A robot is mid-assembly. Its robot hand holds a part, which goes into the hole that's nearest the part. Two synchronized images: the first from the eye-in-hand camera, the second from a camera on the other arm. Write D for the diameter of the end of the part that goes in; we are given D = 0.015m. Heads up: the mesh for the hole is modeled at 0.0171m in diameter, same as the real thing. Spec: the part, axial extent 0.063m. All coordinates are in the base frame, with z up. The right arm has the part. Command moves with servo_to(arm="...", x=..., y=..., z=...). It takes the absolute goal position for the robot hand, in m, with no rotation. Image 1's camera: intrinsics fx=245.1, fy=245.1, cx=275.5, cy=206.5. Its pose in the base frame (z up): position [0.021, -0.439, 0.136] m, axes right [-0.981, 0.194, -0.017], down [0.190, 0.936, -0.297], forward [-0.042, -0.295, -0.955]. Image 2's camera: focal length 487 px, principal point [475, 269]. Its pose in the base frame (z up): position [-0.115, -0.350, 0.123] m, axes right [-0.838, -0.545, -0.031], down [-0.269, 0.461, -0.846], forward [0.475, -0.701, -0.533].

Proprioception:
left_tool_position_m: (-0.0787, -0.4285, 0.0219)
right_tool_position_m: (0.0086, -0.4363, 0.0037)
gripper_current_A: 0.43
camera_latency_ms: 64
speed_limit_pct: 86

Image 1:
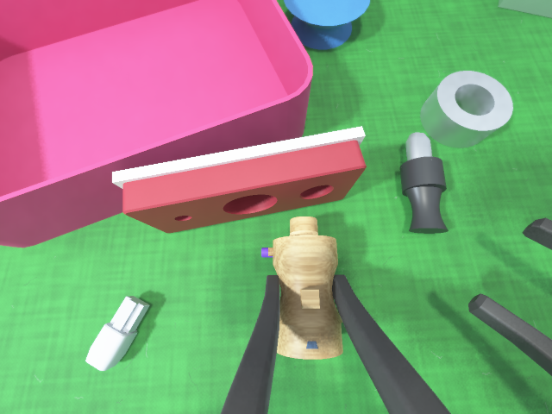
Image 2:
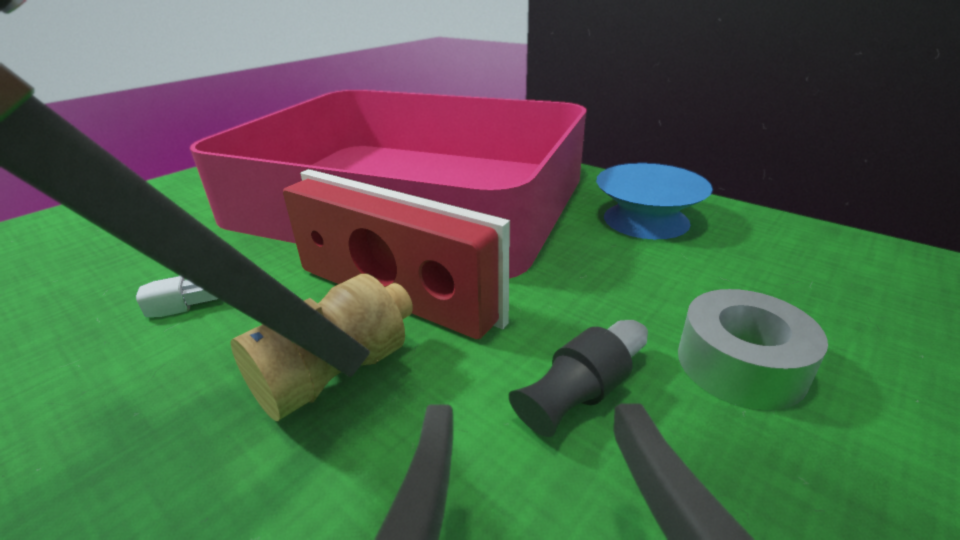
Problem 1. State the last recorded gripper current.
0.43 A
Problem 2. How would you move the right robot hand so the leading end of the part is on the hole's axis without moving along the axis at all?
servo_to(arm="right", x=-0.0009, y=-0.4363, z=0.0095)
